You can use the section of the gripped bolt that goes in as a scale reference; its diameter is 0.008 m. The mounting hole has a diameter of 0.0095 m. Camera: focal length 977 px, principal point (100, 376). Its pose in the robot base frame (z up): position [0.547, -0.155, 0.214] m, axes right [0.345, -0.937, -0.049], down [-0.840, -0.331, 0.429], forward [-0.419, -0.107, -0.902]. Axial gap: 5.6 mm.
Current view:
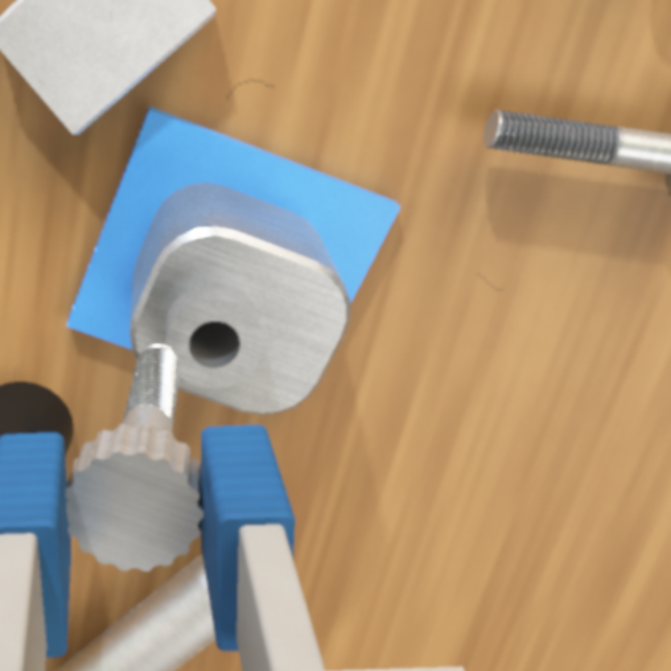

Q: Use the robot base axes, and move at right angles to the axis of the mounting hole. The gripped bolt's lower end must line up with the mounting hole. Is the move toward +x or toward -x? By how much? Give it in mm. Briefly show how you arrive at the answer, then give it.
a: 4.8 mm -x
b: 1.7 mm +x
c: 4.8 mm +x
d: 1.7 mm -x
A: Move to the right ≈ 10.4 mm, along [0.44, -0.90, 0.00]
Move further from the camera ≈ -0.3 mm, along [-0.90, -0.44, 0.00]
x: 10.4 × 0.44 + -0.3 × -0.9 = 4.8 mm
Final answer: c
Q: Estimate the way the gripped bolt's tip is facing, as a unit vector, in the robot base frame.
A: [0.02, -0.07, -1.00]
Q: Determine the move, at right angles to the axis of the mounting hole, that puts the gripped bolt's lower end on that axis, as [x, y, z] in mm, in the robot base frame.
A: [4.9, -9.2, 0.0]
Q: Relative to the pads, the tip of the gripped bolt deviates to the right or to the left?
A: right
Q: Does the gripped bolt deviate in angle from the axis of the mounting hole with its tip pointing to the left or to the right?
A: right
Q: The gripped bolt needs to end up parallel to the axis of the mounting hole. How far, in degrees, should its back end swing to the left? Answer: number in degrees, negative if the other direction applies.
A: -4
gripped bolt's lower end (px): (158, 363)
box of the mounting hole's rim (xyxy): [188, 321, 240, 367]
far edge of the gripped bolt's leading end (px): (160, 382)
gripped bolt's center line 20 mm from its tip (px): (149, 413)
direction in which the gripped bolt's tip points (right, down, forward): [0.13, -0.42, 0.90]
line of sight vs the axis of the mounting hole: 24 degrees
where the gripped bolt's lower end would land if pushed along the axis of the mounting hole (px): (158, 350)
